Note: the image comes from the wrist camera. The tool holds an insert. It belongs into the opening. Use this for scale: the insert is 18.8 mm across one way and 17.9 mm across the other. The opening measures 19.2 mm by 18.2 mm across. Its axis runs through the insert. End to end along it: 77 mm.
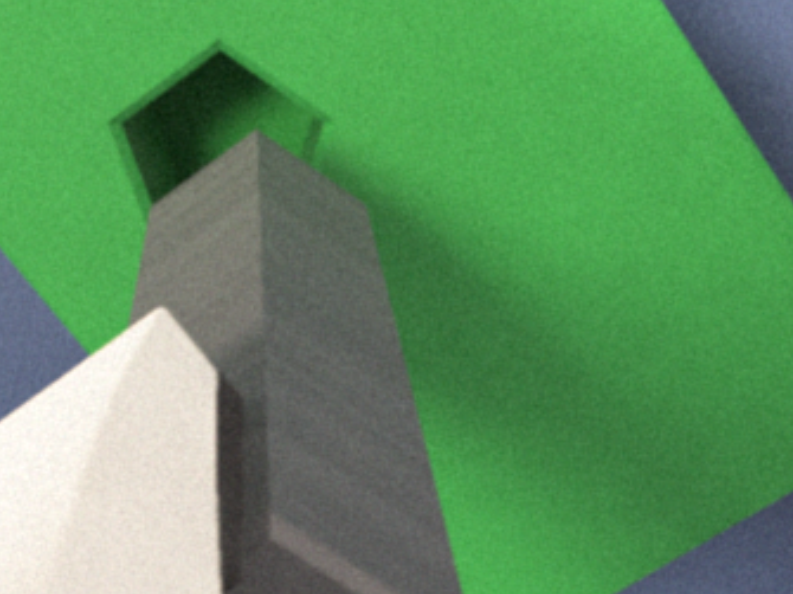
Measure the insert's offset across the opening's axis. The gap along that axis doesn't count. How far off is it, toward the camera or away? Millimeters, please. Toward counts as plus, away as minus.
-2.9 mm

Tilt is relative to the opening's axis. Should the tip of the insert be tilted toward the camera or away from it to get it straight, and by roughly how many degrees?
Toward the camera, 2.7°

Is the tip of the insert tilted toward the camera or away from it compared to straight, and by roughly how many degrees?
Away from the camera, 2.7°

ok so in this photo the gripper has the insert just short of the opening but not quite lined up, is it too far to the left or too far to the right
too far to the right

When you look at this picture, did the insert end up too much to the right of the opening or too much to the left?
right

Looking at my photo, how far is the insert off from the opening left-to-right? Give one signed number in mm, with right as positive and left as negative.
+4.5 mm

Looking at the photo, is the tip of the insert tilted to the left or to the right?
To the left.

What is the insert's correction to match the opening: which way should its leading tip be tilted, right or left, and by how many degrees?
Right, 2.6 degrees
